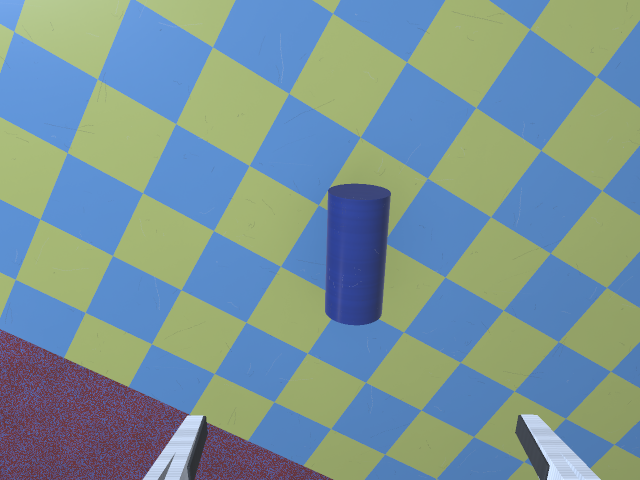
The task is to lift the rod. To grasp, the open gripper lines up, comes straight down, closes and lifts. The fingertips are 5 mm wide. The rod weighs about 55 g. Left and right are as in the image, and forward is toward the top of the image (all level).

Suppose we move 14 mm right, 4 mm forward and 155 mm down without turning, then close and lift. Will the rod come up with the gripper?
Yes
